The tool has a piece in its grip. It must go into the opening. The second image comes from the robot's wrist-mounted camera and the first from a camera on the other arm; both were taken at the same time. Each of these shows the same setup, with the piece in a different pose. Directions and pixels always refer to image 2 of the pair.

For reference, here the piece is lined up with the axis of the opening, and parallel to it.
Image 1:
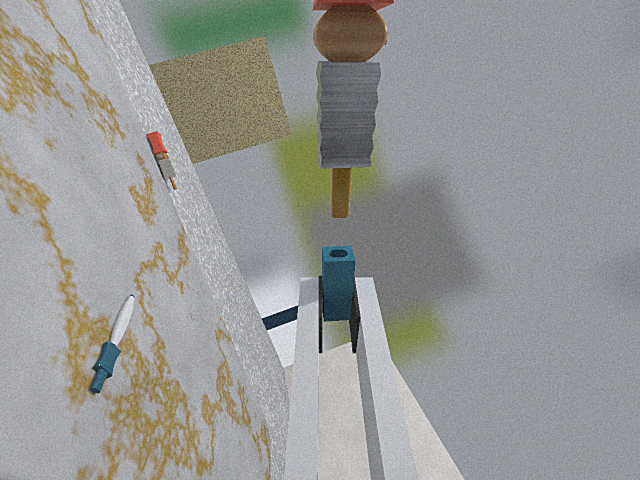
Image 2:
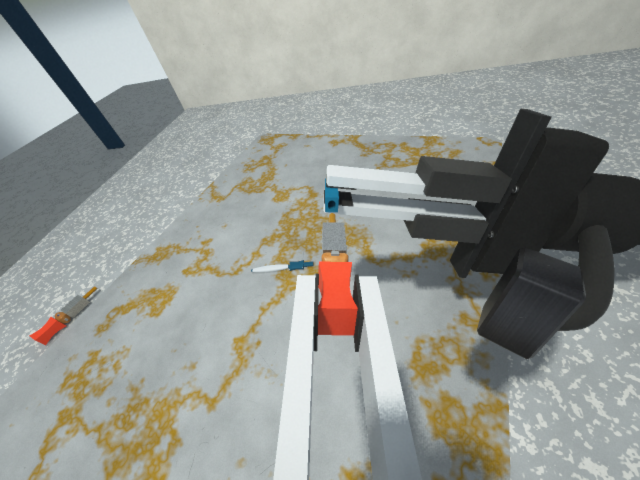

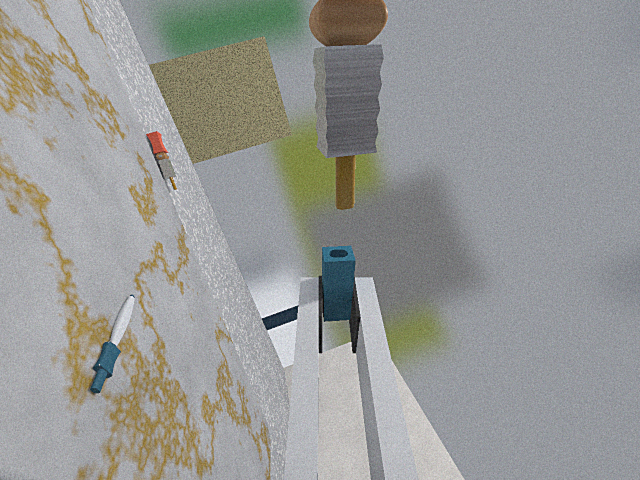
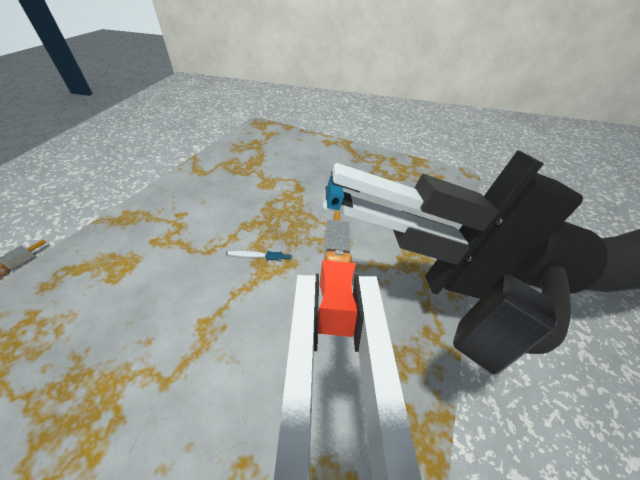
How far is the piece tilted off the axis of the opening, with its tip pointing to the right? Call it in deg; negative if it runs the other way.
+2.2
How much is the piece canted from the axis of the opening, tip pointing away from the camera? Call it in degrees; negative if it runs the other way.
-1.5
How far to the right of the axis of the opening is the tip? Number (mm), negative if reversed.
0
